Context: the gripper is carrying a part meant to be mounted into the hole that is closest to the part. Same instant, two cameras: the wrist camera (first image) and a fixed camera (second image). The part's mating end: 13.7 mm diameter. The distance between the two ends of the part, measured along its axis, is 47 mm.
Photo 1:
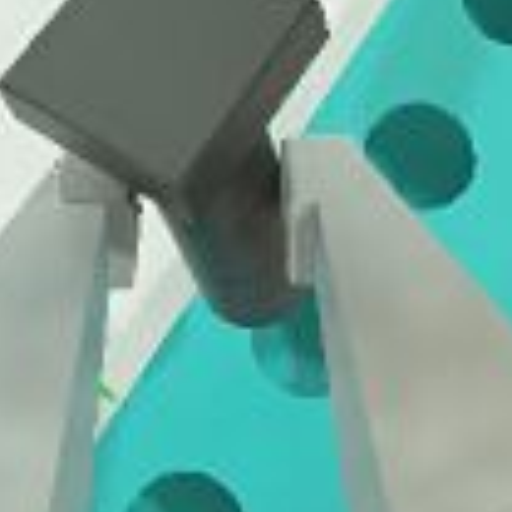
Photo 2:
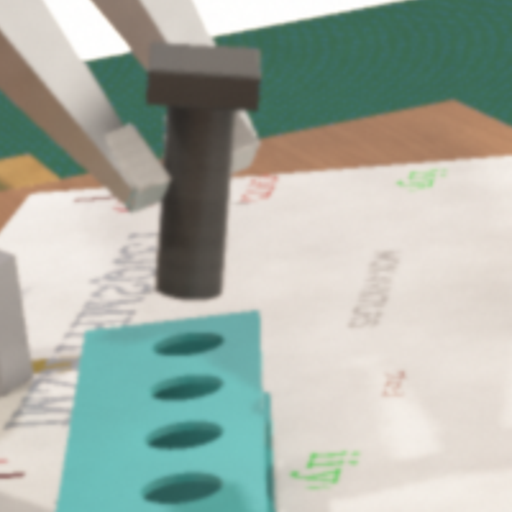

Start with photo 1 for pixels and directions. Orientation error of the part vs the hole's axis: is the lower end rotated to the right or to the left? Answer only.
Right
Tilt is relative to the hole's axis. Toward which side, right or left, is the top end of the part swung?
left
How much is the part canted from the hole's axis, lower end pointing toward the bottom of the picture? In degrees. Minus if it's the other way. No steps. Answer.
8
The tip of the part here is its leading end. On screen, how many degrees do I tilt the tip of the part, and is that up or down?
8°, up
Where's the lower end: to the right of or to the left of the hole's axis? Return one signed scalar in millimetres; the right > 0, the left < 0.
-5.6
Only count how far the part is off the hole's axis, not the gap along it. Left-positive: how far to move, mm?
-5.6 mm
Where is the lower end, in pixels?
(255, 269)
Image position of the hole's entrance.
(310, 333)
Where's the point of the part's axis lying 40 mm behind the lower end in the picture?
(174, 83)
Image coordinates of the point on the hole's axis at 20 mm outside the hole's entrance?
(306, 290)
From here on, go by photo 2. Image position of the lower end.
(188, 289)
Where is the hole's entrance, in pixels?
(184, 435)
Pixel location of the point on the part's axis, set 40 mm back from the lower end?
(202, 95)
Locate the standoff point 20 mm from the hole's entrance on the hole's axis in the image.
(171, 340)
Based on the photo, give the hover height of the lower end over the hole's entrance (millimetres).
29.0 mm
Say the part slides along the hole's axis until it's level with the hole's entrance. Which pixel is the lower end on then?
(207, 427)
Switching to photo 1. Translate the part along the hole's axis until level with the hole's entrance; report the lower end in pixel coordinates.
(267, 334)
